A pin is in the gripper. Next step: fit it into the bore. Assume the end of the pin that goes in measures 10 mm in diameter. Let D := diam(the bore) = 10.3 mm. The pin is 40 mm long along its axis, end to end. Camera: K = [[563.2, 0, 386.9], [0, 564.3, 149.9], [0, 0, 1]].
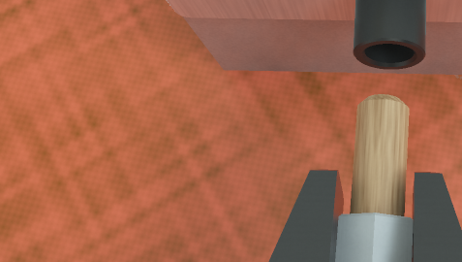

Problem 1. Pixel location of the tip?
(383, 100)

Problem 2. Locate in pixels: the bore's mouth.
(389, 55)

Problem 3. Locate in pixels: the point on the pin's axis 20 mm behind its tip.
(377, 202)

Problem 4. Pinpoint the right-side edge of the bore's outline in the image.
(413, 56)

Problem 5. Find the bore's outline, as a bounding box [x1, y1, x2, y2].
[364, 45, 413, 65]

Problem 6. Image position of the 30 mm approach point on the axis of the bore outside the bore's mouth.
(384, 197)

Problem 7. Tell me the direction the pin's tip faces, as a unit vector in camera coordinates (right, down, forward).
[0.05, -0.96, 0.26]

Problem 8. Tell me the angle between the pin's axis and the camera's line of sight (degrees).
70

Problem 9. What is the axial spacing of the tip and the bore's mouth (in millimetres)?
12

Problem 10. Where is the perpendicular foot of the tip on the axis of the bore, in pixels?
(387, 110)

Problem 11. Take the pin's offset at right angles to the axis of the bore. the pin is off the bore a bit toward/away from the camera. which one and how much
toward, 6 mm

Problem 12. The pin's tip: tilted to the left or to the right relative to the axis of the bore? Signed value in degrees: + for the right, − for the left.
1

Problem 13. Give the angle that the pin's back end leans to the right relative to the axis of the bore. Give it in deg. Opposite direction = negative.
-1

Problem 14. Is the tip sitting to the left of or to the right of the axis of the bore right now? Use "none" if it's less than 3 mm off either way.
none

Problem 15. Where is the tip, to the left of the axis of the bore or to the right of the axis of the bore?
Left
